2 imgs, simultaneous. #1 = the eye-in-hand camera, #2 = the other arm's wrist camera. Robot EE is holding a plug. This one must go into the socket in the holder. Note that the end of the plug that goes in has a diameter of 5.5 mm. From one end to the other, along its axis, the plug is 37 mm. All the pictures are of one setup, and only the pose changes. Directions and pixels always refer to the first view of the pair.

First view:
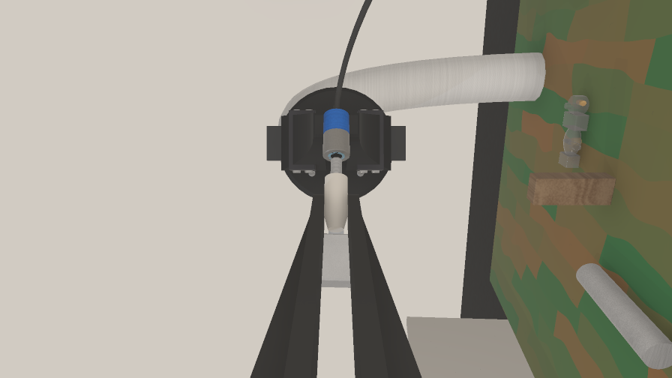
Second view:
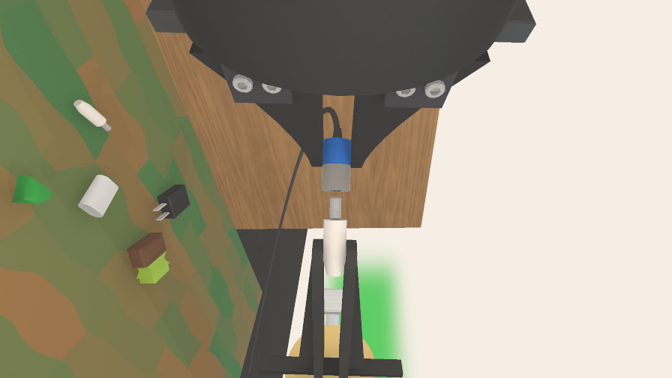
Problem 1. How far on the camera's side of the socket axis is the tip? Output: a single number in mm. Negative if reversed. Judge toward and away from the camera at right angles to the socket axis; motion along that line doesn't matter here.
2.0

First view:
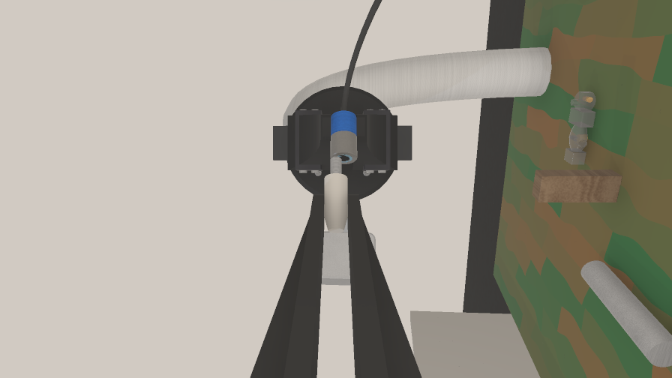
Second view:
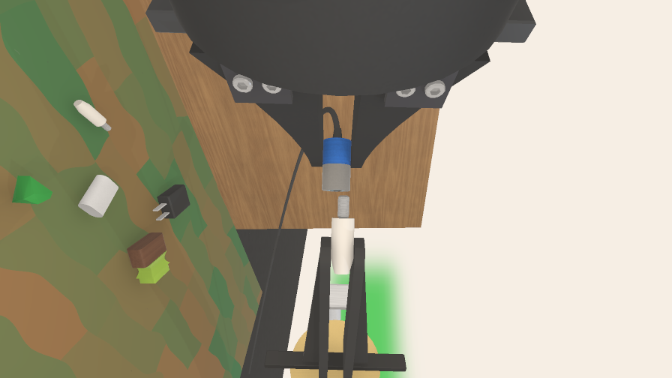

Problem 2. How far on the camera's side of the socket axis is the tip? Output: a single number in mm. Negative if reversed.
4.1

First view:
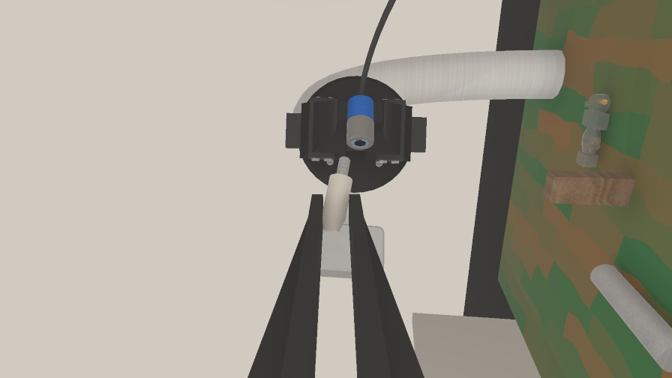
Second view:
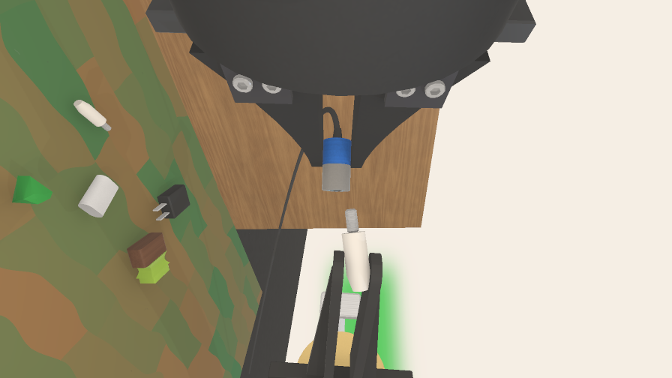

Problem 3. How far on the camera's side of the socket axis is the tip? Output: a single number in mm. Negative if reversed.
0.0

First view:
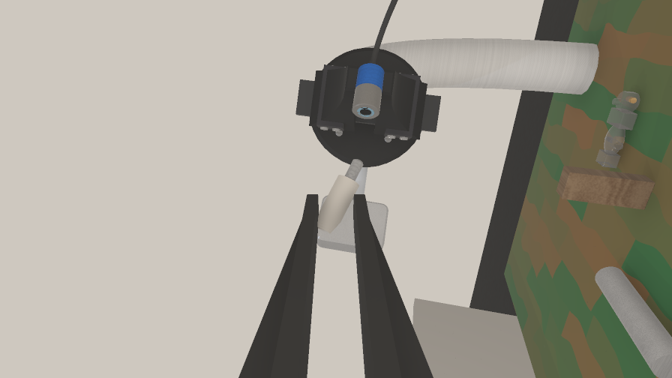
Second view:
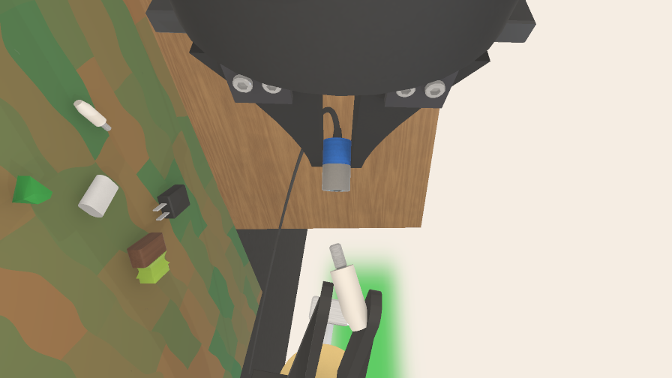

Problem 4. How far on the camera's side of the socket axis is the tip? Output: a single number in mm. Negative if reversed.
-4.0

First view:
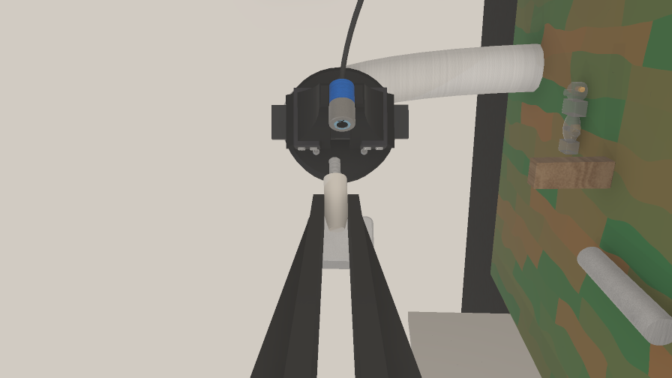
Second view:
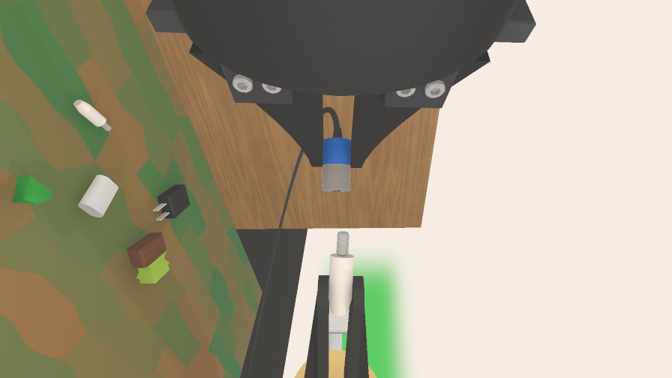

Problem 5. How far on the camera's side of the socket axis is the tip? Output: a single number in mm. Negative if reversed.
-1.4
